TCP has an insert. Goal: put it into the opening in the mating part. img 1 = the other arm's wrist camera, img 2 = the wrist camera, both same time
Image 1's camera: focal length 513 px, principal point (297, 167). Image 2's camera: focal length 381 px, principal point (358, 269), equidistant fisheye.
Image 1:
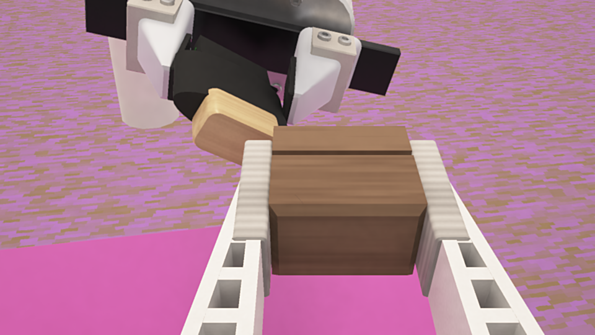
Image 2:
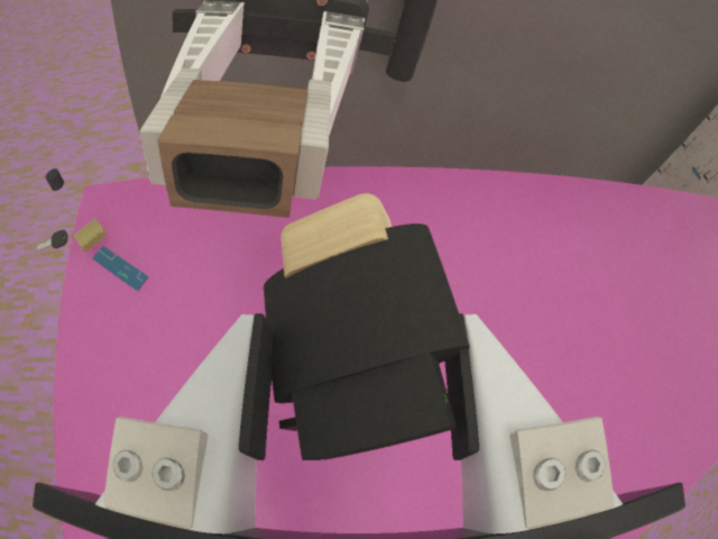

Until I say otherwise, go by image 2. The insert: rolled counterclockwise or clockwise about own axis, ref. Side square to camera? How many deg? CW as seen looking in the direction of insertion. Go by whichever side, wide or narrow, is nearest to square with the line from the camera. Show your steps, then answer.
Across its tip, its midline runs from (291, 242) to (380, 206)
Square to the camera, that would run from (286, 234) to (383, 215)
So it's rolled about 17° counterclockwise
Answer: counterclockwise, 17°

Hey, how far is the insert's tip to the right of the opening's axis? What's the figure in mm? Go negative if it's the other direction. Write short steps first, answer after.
Tip at (334, 224), opening at (226, 181)
Gap along the axis ≈ 9.7 mm
Pushed straight in, it lands at (335, 197)
Its miss has a component of 110.7 px right
Scale that way ≈ 3.82 px/mm
Offset = 110.7 / 3.82 = 29.0 mm
Answer: 29.0

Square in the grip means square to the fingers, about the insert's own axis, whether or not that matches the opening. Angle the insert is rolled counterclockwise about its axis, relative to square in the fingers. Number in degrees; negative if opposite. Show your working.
Across its tip, its midline runs from (291, 242) to (380, 206)
Square in the fingers, that would run from (285, 232) to (383, 217)
So it's rolled about 21° counterclockwise
Answer: 21

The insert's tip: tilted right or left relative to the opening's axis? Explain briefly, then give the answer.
Tip at (334, 224)
50 mm back along its center line: (377, 431)
If it were straight, that would be at (334, 433)
The difference has a component of 42.8 px right
At about 5.17 px/mm, that's 42.8 / 5.17 = 8.3 mm
Its back end leans asin(8.3 / 50) = 10° that way, so its tip points left
Answer: left

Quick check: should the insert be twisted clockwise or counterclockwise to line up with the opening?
clockwise
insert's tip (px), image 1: (238, 143)
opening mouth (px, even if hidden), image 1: (337, 160)
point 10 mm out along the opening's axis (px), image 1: (335, 139)
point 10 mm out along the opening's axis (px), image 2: (218, 210)
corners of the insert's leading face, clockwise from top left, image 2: (278, 228), (371, 189), (389, 221), (304, 255)
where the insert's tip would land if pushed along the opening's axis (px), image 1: (235, 163)
